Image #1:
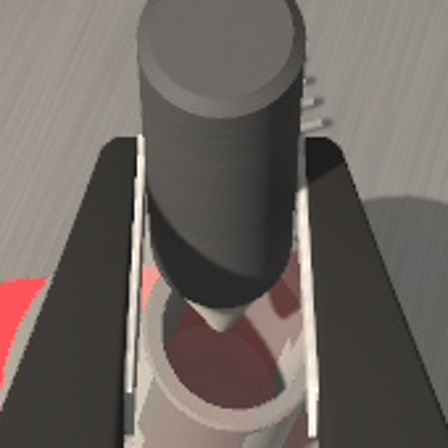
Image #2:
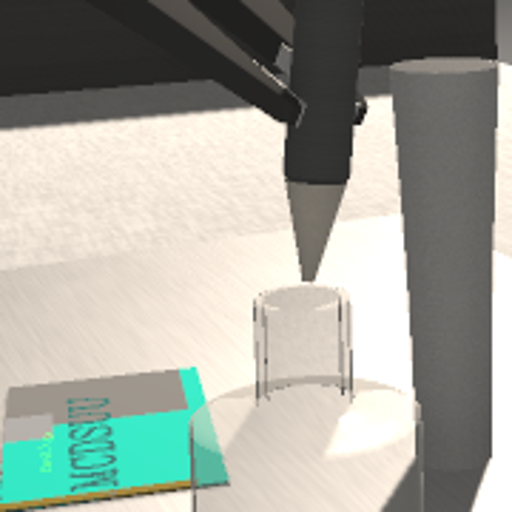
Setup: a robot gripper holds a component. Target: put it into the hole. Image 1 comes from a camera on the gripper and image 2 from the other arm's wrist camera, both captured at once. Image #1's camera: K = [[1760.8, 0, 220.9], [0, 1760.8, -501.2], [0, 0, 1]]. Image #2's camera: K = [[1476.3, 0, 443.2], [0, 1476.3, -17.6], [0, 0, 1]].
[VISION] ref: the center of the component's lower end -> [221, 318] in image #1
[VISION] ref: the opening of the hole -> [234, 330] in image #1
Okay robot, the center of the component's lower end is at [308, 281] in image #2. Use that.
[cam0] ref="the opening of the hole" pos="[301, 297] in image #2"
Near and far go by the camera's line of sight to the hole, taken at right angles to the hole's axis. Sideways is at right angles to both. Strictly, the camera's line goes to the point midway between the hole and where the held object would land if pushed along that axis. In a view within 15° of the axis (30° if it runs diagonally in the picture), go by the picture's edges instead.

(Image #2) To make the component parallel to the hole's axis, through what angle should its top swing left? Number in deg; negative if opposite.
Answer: 6
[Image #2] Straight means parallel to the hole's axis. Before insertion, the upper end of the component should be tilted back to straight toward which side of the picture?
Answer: Left
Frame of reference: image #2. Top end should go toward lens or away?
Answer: toward
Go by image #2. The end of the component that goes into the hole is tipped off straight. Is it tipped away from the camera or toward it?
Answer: toward
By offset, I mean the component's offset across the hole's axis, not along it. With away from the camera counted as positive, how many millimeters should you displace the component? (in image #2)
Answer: -1.0 mm
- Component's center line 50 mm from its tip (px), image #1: [221, 76]
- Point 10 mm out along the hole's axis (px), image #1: [250, 291]
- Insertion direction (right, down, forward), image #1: [-0.15, 0.70, 0.70]
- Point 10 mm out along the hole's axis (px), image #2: [300, 245]
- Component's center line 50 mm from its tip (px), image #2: [328, 17]
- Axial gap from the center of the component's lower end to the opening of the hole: 2.7 mm
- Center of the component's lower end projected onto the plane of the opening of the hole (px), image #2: [308, 295]
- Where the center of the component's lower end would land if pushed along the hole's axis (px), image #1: [217, 329]
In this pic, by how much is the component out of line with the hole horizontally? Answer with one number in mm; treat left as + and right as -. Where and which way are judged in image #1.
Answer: +1.6 mm
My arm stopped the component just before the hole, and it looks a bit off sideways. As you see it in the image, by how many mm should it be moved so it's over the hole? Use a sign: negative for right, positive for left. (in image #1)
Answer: -1.6 mm
